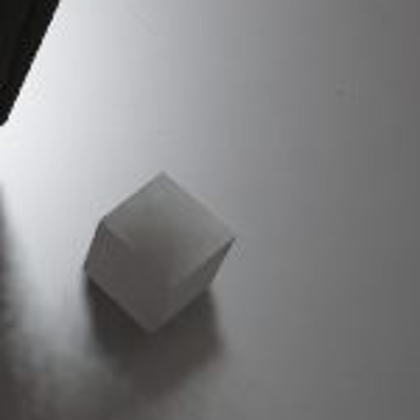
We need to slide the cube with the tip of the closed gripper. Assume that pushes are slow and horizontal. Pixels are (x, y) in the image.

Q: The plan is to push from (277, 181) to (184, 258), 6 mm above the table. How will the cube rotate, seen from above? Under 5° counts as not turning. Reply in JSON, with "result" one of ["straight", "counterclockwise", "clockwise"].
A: {"result": "clockwise"}
